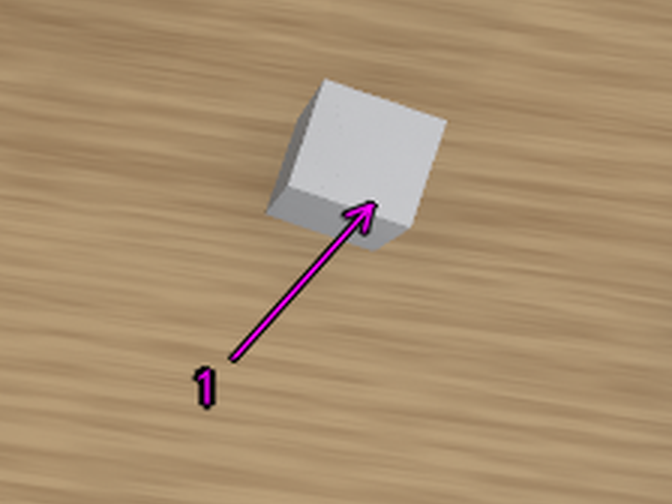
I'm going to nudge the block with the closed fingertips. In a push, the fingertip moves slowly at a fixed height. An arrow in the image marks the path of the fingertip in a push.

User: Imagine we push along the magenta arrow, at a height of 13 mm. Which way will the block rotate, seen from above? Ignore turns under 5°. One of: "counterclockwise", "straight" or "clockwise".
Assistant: counterclockwise
